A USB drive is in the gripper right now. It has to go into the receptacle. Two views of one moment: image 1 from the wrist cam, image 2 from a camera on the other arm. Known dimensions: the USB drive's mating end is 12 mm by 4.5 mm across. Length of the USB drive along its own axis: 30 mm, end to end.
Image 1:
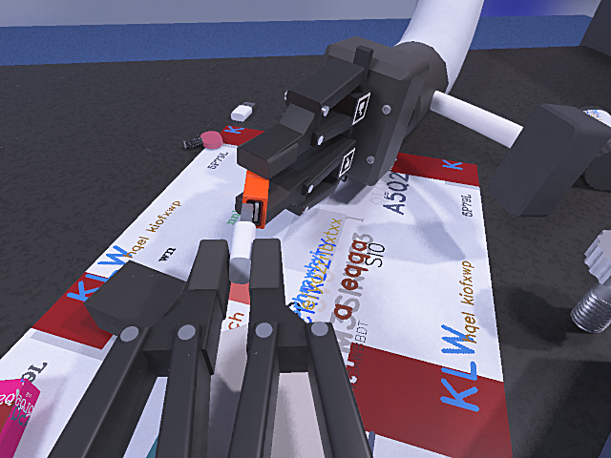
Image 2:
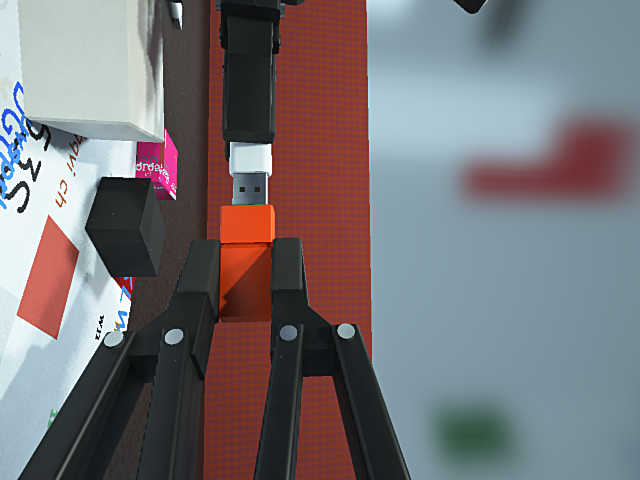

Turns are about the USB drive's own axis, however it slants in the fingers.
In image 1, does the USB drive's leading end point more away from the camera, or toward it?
Away

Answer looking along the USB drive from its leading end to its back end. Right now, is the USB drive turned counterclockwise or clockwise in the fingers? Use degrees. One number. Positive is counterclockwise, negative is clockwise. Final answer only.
8

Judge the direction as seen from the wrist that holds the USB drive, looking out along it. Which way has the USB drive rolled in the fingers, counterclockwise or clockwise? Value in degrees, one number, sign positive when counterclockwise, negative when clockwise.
-8

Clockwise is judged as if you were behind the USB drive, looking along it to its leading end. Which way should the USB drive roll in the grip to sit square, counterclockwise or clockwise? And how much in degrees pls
Counterclockwise, 8 deg

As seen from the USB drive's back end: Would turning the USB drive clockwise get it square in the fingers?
No
